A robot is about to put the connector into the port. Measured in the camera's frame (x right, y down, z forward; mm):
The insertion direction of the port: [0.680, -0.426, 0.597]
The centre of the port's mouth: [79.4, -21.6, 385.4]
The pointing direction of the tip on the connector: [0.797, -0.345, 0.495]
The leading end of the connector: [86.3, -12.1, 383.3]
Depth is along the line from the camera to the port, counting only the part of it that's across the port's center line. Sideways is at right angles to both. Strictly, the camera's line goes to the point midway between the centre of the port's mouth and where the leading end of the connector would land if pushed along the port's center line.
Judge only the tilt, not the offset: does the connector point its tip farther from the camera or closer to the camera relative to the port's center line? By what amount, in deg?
6° closer

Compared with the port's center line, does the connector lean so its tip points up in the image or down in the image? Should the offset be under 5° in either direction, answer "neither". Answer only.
down

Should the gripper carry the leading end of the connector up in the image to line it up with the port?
yes

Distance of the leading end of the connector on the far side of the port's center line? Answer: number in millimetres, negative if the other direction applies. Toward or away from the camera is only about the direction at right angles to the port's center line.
-1
